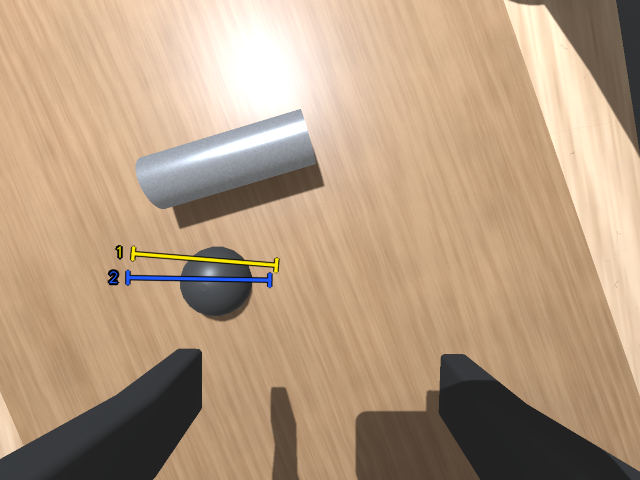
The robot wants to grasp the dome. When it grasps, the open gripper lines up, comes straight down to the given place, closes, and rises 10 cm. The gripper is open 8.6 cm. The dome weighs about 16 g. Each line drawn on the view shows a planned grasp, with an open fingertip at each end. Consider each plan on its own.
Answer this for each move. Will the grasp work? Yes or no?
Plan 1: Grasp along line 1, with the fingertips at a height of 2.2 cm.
No
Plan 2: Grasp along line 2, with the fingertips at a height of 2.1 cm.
No
